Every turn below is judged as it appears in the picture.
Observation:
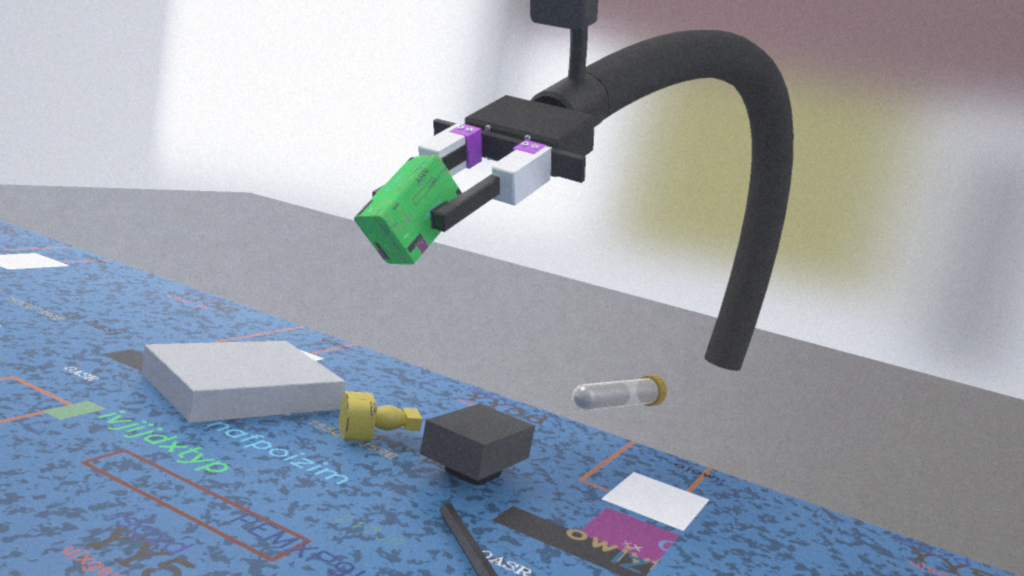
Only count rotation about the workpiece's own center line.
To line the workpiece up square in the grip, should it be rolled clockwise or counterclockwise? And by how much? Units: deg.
Clockwise, 21 degrees
